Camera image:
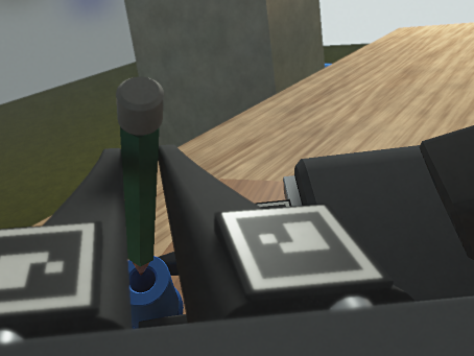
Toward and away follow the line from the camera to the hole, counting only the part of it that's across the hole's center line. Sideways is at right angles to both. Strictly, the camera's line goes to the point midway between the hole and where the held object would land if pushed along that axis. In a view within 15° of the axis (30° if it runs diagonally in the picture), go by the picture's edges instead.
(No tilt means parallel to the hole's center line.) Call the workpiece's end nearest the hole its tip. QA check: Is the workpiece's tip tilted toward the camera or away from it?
The tip is tilted 14° away from the camera.
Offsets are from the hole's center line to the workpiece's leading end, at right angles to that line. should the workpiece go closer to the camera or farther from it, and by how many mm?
farther from the camera, 5.7 mm
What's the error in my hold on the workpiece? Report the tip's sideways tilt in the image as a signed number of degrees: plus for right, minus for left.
-8°
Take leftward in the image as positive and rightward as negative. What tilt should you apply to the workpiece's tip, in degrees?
-8°
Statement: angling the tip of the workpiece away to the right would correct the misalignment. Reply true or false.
true
